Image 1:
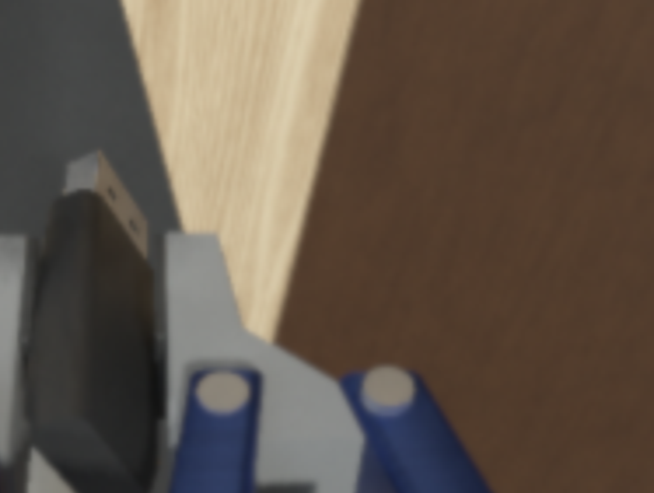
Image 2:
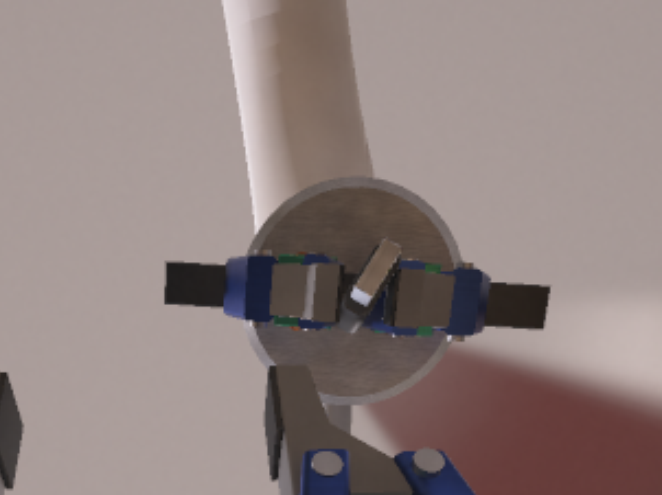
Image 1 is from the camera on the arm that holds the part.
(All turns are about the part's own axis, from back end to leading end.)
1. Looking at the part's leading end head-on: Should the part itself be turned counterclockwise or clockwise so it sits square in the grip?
counterclockwise
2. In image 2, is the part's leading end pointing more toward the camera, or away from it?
toward
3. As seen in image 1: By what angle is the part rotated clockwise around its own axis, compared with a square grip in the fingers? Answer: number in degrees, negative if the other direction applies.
-27
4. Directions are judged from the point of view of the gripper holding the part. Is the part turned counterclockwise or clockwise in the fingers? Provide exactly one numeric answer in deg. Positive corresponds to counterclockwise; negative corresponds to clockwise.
27
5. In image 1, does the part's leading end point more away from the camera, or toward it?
away
